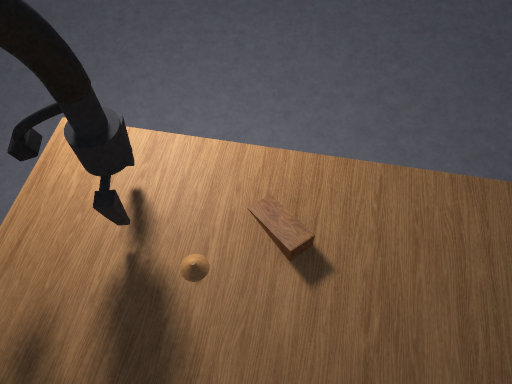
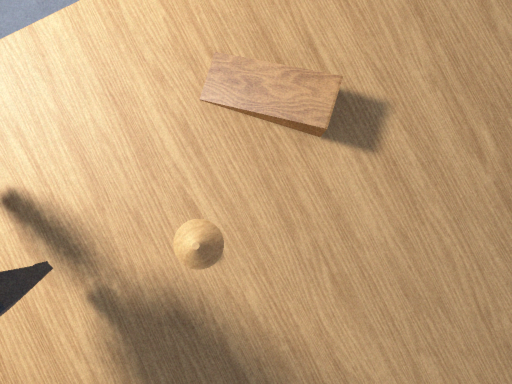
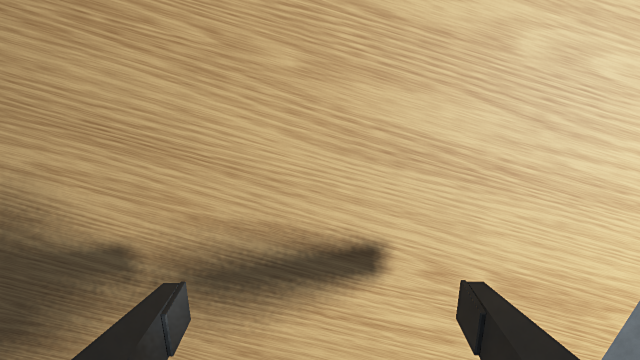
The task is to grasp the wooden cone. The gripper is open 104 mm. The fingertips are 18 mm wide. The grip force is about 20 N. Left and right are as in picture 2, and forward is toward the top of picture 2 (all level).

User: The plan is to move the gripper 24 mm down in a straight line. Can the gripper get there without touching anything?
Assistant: Yes
